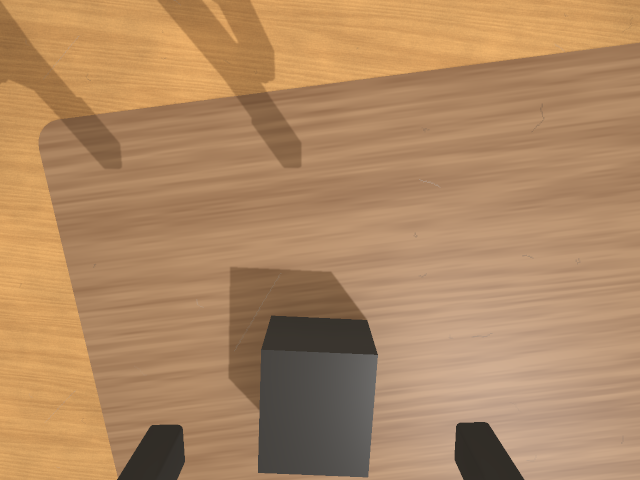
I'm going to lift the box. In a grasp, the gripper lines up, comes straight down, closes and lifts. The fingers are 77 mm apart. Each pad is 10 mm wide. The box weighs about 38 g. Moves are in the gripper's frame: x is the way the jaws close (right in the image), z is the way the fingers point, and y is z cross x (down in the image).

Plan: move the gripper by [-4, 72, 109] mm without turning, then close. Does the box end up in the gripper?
Yes.

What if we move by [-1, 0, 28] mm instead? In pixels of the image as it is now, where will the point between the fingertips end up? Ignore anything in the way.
[317, 390]

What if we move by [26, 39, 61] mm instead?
[379, 433]

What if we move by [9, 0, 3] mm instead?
[352, 436]

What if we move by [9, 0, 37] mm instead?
[344, 378]
